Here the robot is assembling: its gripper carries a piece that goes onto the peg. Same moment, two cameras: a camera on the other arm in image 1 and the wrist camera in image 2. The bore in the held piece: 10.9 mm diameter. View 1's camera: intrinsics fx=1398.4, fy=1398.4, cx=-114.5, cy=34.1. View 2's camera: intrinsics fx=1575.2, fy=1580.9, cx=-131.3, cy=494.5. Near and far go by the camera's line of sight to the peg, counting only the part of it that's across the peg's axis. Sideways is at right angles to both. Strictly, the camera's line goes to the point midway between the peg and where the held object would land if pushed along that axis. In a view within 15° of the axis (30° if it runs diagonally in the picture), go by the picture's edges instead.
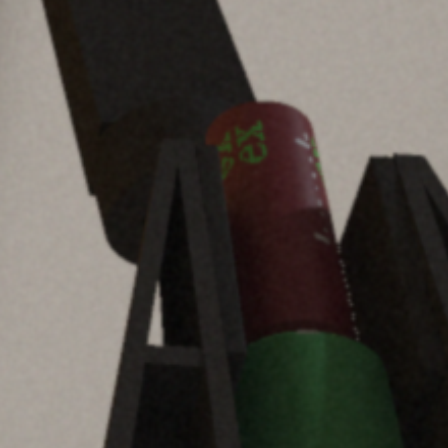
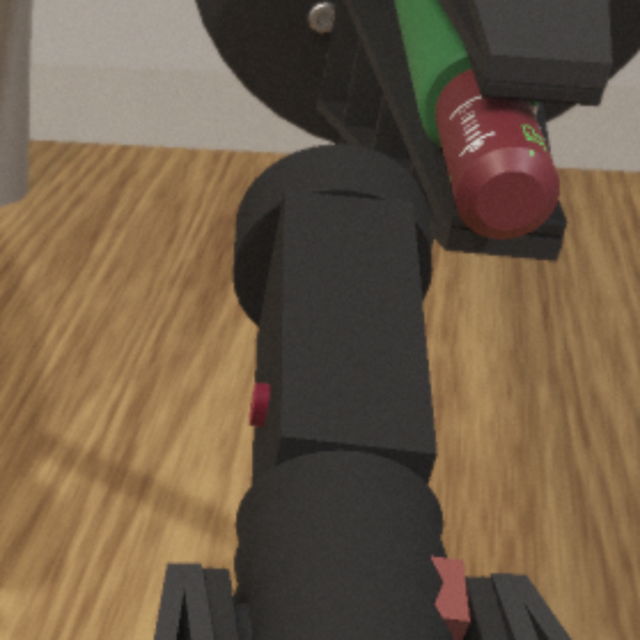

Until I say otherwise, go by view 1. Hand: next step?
Tilt the piece's back end 8° to the right and 3° further from the camera, pivoting on its leading end. Move the piece 7.5 mm to the right and 16.0 mm nearer to the camera. Then slide it straight on.
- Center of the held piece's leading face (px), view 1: [193, 217]
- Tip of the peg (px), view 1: [257, 124]
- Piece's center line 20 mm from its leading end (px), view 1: [152, 86]
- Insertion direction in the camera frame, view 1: [-0.08, 0.66, -0.75]
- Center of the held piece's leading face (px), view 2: [329, 224]
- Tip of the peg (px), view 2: [509, 200]
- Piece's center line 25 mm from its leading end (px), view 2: [333, 373]
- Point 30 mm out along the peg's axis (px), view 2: [552, 337]
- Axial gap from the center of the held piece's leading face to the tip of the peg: 3.1 mm
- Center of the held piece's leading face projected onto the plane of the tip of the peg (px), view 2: [329, 212]
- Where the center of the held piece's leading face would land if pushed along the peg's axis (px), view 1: [195, 240]
